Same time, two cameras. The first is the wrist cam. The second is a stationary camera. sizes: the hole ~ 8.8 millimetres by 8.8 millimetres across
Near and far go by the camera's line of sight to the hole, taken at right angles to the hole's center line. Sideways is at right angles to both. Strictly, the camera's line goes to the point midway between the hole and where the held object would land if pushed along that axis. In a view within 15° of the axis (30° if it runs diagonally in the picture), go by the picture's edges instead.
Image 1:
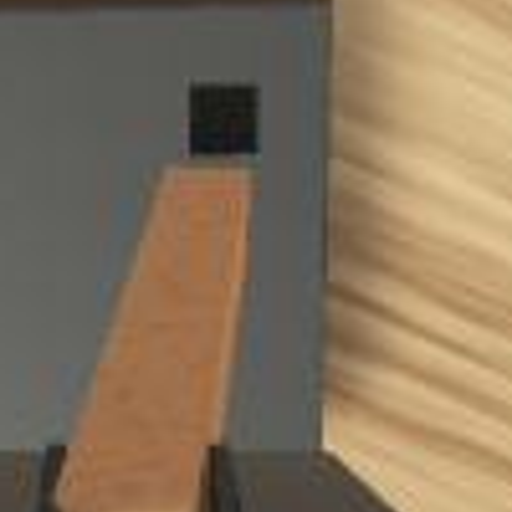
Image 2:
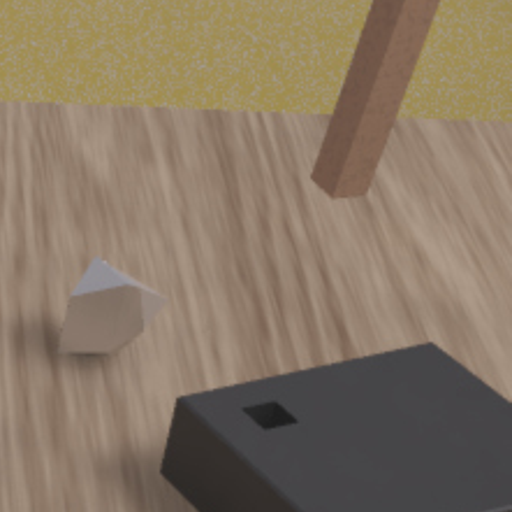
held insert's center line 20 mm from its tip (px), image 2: [374, 87]
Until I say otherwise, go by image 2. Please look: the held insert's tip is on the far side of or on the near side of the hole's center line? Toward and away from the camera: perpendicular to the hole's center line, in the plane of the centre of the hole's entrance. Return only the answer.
near side
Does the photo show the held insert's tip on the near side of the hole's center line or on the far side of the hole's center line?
near side
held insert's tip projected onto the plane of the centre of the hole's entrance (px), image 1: [206, 116]
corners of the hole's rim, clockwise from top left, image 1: [188, 85], [258, 84], [258, 154], [189, 155]
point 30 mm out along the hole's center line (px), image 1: [226, 166]
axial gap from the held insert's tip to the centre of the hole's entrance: 51.6 mm
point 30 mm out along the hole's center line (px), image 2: [304, 285]
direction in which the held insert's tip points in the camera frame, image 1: [0.10, -0.45, 0.89]
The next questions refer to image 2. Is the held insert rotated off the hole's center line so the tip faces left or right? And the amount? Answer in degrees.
left, 5 deg
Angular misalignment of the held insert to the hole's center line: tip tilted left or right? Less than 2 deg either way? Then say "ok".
left
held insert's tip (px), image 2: [337, 188]
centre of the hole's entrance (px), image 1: [223, 120]
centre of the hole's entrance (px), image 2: [270, 415]
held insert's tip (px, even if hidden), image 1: [207, 206]
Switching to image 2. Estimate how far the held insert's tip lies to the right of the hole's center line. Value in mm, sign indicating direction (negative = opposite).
1.1
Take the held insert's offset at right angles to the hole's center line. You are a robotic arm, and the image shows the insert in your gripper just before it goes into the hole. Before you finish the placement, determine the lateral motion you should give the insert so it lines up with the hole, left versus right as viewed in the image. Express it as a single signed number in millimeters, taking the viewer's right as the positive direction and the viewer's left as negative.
-1.1 mm
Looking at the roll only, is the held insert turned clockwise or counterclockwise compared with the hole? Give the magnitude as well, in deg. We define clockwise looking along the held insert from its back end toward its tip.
clockwise, 1 deg
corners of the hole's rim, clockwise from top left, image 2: [240, 408], [275, 400], [299, 422], [264, 430]
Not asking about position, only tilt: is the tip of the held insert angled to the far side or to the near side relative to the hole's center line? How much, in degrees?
far side, 1 deg
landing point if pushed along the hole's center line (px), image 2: [274, 421]
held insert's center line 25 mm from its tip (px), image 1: [188, 290]
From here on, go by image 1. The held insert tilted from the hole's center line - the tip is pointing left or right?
right
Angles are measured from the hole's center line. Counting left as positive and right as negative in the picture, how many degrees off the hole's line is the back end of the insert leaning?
4°
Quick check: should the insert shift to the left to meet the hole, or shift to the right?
It should shift to the right.
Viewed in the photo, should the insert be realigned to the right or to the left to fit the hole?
Right
